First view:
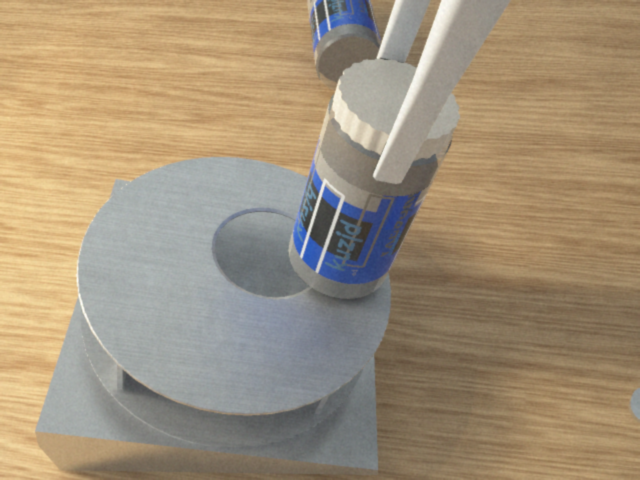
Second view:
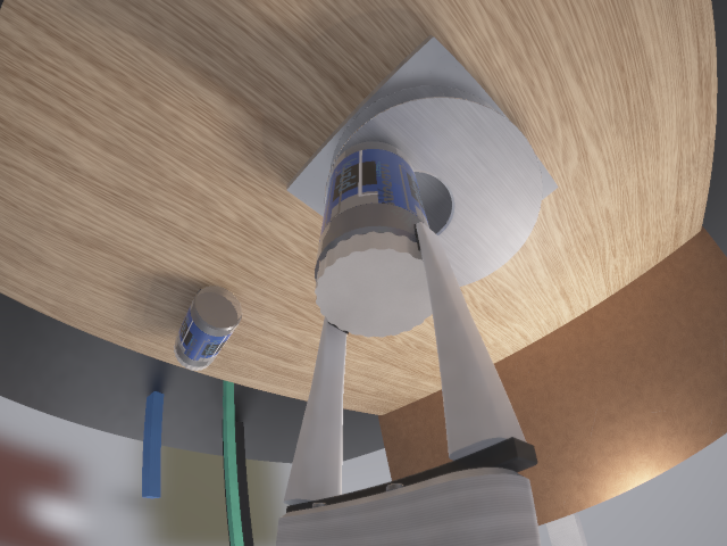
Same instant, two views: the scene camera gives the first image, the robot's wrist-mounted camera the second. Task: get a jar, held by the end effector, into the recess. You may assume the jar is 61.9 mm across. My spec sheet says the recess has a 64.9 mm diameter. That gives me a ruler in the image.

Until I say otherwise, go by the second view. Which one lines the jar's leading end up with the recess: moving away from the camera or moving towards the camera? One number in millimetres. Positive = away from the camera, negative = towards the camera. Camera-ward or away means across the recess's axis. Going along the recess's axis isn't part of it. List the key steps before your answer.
The second view: leading end at (372, 179), recess at (412, 209)
The first view: leading end at (338, 258), recess at (269, 251)
Let g be the gap along the axis, d the offset away from the second view's camera, and s the offset to the right in the second view
s ≈ -27.1 mm
In the second view it looks -27.9 mm out along the axis: 0.51 g + 0.85 d + 0.08 s = -27.9
In the first view it looks 41.0 mm across the axis (right is positive): -0.86 d - 0.51 s = 41.0
Solving: g = 2.2 mm, d = -31.6 mm
Answer: +31.6

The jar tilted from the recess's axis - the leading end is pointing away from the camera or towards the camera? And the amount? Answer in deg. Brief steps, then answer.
If it were straight, the jar would be seen about 25° from end-on
It's seen about 26° from end-on
Its tail end leans 26 - 25 = 1° away from the camera, so its leading end points towards the camera
Answer: Towards, 1°
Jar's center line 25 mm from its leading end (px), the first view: (348, 231)
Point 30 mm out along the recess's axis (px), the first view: (279, 218)
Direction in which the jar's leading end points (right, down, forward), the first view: [-0.21, 0.63, 0.75]
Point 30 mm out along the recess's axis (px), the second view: (416, 230)
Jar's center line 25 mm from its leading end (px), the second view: (373, 195)
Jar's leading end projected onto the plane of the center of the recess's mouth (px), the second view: (372, 177)
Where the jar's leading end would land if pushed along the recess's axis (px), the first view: (337, 260)
